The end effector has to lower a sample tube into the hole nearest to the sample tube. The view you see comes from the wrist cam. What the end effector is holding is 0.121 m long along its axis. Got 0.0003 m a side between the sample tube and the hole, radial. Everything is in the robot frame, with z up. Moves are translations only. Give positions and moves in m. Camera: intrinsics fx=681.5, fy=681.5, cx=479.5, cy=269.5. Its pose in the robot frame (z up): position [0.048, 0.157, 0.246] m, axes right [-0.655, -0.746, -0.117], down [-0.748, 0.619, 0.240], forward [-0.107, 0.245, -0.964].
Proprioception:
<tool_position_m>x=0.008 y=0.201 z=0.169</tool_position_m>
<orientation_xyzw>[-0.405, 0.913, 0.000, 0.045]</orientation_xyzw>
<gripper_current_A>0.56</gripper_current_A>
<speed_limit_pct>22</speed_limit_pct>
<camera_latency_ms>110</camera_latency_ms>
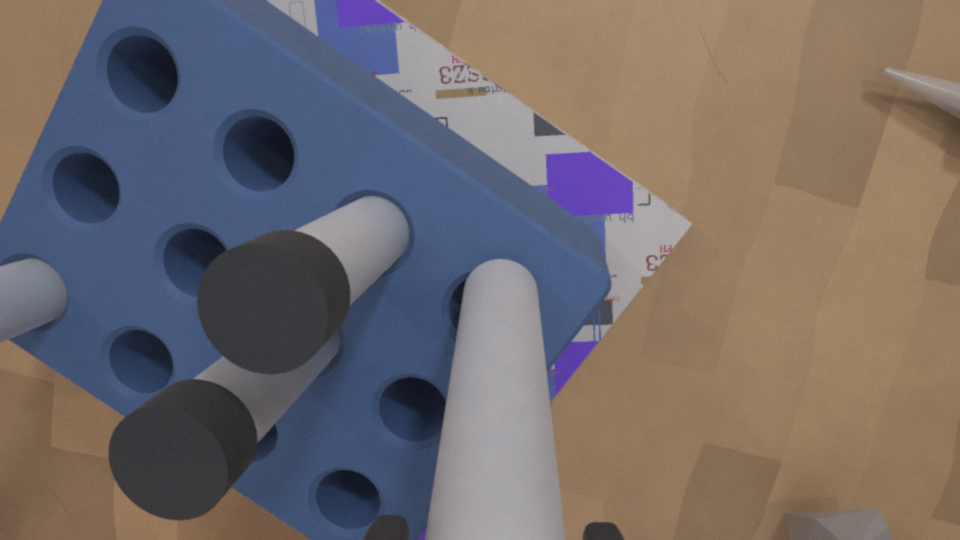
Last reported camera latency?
110 ms
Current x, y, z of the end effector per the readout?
x=0.008 y=0.201 z=0.169
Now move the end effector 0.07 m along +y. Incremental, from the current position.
x=0.000 y=0.070 z=0.000
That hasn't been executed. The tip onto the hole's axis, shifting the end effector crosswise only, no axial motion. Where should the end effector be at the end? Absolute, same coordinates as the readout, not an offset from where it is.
x=0.006 y=0.208 z=0.169
